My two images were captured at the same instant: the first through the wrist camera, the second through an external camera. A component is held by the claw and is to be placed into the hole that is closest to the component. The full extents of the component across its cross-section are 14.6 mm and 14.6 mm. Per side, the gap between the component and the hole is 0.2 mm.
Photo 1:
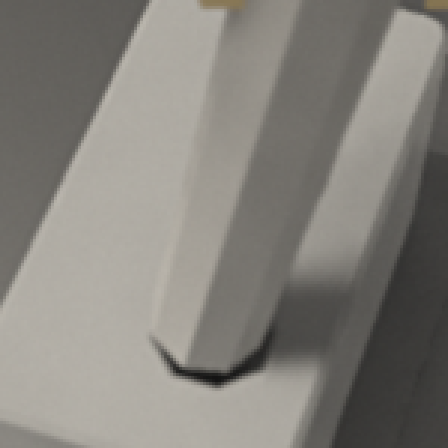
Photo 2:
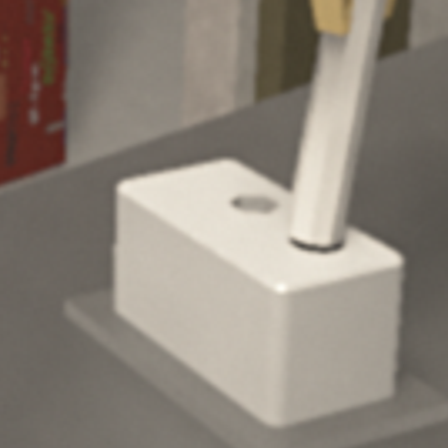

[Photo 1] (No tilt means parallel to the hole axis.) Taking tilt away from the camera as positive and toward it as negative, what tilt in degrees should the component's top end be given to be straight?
+2.1°
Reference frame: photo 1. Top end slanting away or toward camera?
toward
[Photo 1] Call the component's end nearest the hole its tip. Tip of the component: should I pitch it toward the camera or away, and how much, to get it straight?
Toward, 2.1°
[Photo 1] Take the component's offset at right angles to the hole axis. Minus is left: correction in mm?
1.2 mm
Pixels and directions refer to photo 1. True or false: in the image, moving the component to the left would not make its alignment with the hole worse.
False
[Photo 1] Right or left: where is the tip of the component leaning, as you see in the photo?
left
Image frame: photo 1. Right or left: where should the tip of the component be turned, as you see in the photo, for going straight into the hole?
right
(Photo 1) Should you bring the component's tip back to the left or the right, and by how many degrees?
The right, 9.7°
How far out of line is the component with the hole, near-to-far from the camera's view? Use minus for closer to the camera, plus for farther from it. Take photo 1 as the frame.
+1.0 mm
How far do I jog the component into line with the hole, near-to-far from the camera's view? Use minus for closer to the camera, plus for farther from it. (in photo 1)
-1.0 mm
